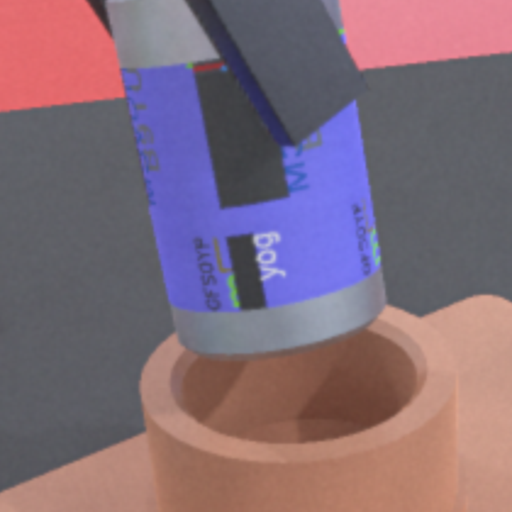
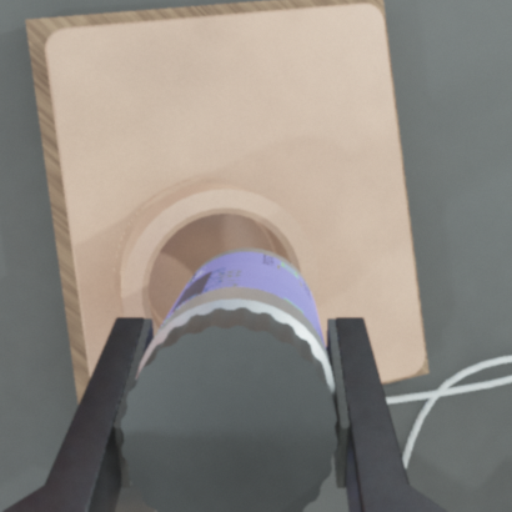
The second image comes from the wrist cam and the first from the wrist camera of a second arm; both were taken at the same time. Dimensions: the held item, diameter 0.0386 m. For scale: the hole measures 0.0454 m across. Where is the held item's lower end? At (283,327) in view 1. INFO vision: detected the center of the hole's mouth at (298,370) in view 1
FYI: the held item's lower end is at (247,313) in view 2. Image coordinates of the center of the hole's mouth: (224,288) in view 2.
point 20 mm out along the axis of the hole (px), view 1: (291,277)
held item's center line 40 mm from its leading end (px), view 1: (242,108)
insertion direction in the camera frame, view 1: [0.05, 0.84, 0.55]
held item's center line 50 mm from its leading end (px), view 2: (237,378)
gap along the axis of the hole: 13.0 mm
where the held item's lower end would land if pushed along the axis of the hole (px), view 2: (239,302)
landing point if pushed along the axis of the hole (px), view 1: (288,388)
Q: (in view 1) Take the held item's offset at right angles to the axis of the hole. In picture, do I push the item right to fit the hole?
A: Yes
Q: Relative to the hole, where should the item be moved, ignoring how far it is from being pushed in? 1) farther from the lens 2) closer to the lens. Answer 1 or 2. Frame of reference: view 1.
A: 1
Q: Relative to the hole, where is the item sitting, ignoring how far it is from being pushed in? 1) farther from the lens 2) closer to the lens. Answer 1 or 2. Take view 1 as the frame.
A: 2
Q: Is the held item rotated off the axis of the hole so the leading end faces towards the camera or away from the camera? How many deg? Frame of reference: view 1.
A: towards, 13 degrees
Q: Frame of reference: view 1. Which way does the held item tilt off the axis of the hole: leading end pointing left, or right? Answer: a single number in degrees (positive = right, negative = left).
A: 6
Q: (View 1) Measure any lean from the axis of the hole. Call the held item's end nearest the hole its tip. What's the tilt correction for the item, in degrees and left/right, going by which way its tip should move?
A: 6° left
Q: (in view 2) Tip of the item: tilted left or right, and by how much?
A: Right by 14°
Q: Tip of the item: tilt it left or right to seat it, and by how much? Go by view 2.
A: Left by 14°
